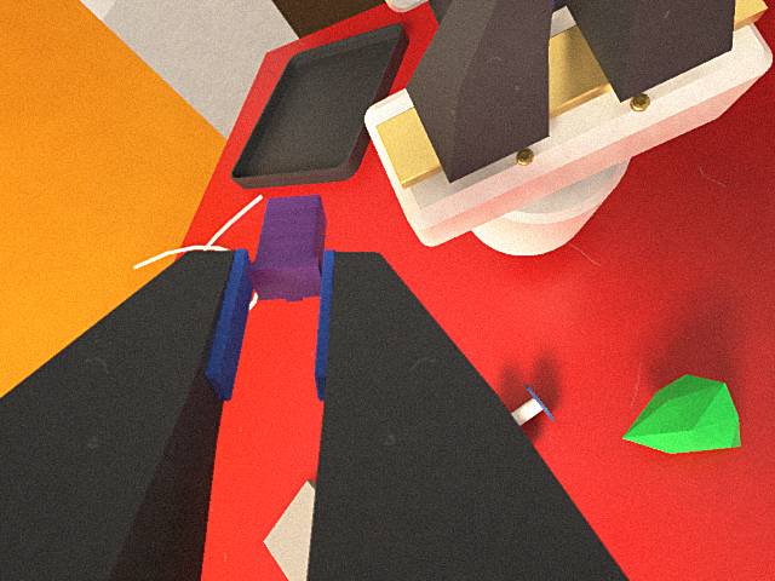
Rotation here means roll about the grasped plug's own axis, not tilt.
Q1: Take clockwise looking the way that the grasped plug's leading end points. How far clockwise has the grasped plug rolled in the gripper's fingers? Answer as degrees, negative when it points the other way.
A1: -6.8
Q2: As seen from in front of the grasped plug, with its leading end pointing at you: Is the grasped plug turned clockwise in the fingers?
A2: Yes
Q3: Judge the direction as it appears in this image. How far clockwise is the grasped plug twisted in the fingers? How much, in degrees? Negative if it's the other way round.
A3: -6.8
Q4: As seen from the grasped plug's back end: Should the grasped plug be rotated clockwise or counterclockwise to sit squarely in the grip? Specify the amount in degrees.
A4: Clockwise, 6.8 deg
